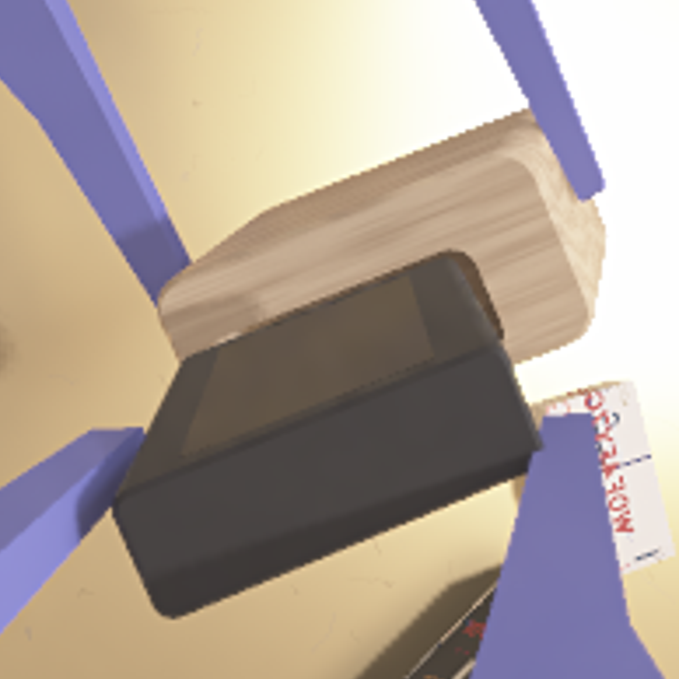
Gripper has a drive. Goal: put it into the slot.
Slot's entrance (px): (354, 347)
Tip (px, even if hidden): (334, 351)
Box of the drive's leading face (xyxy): [181, 258, 481, 445]
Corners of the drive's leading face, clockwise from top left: (181, 363), (450, 258), (481, 339), (216, 445)
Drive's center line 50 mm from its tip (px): (334, 424)
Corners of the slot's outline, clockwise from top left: (196, 346), (466, 241), (511, 347), (245, 450)
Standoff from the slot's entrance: 20.8 mm
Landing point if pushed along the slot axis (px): (359, 317)
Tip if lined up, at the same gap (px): (328, 382)
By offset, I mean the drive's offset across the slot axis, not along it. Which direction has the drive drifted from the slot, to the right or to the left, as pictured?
It has drifted to the right.
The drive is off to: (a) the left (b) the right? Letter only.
b
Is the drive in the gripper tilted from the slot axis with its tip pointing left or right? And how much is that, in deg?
Left, 12°
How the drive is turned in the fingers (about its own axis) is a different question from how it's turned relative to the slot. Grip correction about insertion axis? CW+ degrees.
+18°
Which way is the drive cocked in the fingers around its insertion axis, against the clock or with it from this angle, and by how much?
Against the clock, 18°
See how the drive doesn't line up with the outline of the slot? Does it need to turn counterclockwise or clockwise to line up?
counterclockwise
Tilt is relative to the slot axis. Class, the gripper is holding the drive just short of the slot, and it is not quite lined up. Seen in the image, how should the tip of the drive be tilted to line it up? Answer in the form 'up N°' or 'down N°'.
up 5°
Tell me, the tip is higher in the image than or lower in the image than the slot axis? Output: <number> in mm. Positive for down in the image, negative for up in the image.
-5.2
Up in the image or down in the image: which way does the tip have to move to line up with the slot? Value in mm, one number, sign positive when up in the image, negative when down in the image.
-5.2
